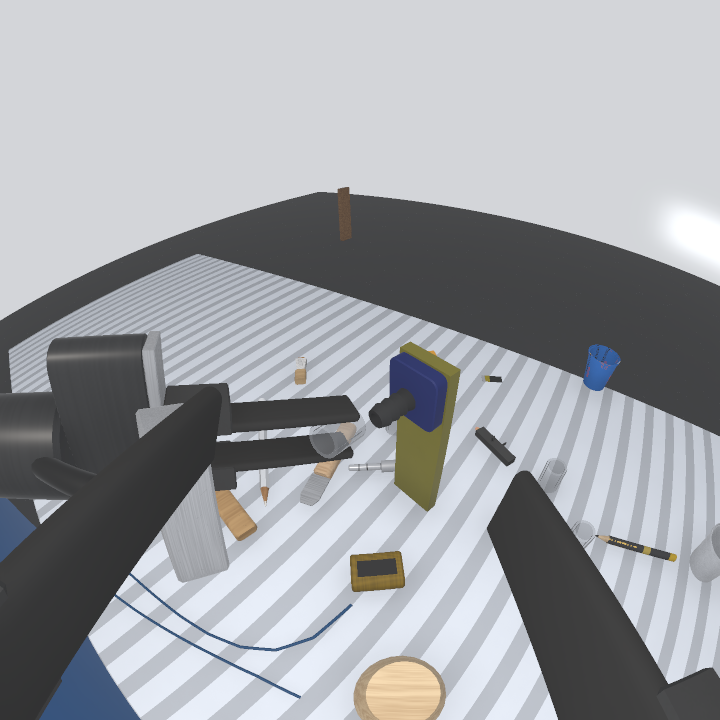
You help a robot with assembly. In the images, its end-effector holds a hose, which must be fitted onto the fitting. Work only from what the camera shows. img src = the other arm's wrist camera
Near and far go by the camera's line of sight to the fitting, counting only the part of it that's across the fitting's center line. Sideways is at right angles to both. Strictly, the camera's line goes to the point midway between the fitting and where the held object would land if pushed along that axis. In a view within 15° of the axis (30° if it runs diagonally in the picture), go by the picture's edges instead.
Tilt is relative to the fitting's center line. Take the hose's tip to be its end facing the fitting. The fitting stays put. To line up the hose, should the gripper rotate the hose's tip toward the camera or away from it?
Rotate the tip 20° toward the camera.
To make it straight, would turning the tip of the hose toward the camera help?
Yes
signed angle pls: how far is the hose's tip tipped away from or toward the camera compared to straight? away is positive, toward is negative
+20°
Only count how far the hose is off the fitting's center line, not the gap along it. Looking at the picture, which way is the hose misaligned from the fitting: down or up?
Up
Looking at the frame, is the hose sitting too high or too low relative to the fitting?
Too high
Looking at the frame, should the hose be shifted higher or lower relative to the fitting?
Lower
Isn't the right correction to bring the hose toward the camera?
Yes
